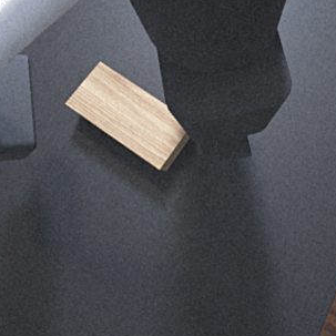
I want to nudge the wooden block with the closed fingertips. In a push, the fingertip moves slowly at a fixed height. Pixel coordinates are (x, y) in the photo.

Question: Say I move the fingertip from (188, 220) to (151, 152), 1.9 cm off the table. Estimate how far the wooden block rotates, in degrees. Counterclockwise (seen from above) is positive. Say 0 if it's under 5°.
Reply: 0
